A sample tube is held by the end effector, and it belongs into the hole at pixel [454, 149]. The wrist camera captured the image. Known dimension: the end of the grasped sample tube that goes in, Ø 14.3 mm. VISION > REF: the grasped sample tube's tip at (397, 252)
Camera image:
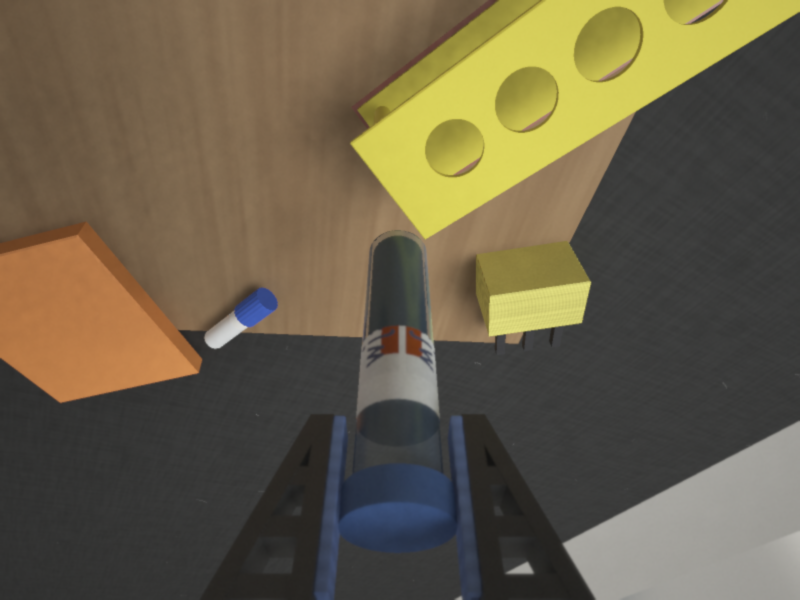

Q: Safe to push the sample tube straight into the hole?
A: No. Swing the sample tube's tail end 4 deg toward the viewer, pivoting on its tip. Shift the sample tube 17.3 mm to the right and 16.6 mm toward the viewer. Then guide it straight in.
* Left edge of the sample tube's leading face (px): (372, 255)
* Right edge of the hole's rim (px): (484, 144)
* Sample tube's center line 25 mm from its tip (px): (397, 322)
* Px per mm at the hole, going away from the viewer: 3.8
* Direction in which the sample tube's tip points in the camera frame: [0.00, -0.67, 0.74]
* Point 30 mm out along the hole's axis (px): (469, 200)
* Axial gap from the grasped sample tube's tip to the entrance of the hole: 19.1 mm
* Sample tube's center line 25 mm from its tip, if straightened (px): (398, 315)
